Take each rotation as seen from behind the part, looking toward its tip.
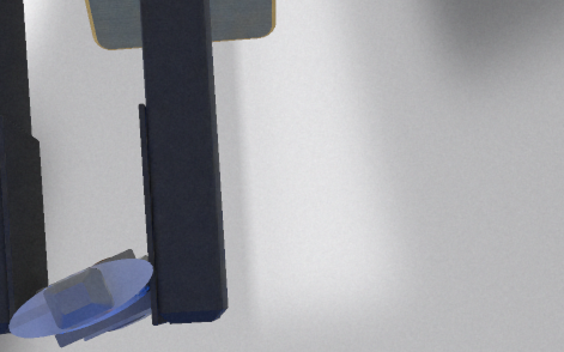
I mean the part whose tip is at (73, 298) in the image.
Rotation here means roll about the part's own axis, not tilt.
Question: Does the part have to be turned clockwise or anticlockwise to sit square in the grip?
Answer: anticlockwise
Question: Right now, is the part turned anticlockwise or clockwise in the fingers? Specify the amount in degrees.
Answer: clockwise, 21°
